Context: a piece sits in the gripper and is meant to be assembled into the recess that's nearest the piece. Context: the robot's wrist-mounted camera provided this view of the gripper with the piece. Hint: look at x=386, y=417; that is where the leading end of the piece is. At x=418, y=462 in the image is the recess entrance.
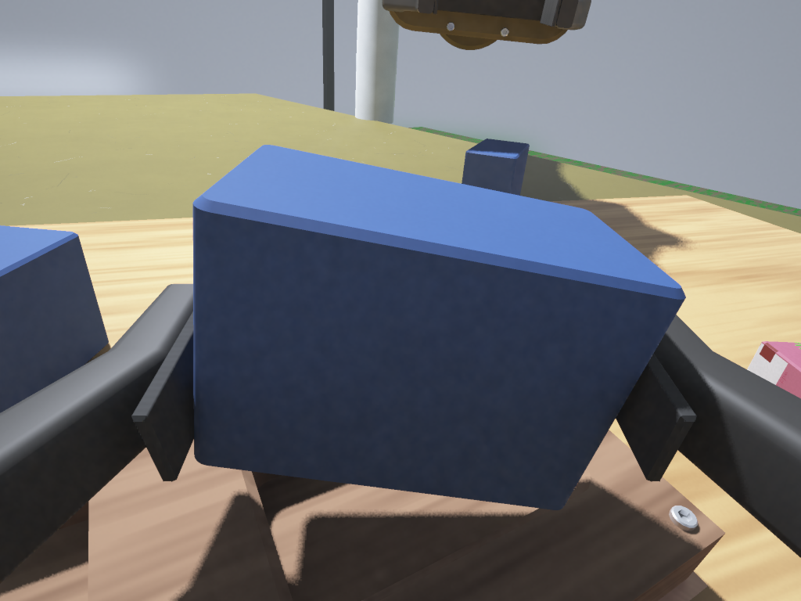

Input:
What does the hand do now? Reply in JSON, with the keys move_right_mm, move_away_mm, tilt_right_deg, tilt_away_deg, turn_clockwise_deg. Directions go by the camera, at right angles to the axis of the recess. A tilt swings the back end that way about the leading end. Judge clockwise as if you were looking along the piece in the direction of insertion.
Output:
{"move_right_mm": 7.5, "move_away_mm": 3.8, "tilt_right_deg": -6, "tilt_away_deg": -4, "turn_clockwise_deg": -28}
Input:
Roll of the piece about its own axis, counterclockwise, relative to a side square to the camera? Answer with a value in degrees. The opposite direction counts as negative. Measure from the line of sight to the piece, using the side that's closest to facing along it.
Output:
10
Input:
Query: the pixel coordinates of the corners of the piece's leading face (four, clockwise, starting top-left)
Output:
x=251, y=344, x=513, y=386, x=559, y=509, x=197, y=463
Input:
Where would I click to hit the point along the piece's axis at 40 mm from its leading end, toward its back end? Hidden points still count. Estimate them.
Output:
x=440, y=210
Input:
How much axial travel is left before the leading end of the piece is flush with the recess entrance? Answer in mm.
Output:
15 mm
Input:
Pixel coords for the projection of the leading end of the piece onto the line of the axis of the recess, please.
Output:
x=428, y=409
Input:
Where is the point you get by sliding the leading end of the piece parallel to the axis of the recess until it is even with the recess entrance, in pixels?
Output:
x=379, y=470
